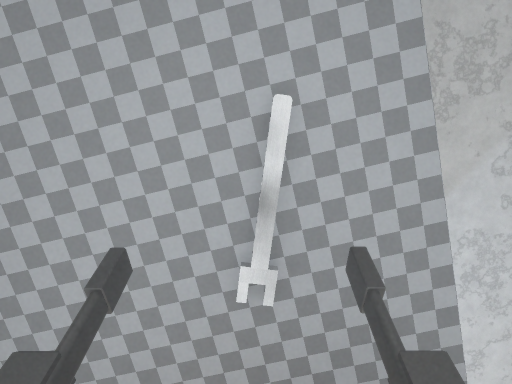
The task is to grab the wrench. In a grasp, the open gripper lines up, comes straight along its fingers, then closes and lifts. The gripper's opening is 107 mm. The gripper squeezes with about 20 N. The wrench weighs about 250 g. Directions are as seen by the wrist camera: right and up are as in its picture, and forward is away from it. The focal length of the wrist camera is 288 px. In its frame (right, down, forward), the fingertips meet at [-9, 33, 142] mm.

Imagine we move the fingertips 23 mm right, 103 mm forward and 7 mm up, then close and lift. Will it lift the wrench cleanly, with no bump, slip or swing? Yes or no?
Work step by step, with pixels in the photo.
Open fingertips: [209, 222] and [335, 221]
Their height above the table: 21 mm
Way in: clear.
Between the pads: nothing. They close 10 mm short of it.
Answer: No

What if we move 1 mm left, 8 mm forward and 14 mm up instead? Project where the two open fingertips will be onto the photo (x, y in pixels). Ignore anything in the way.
[135, 228] and [341, 227]

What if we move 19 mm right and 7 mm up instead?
[168, 244] and [385, 243]
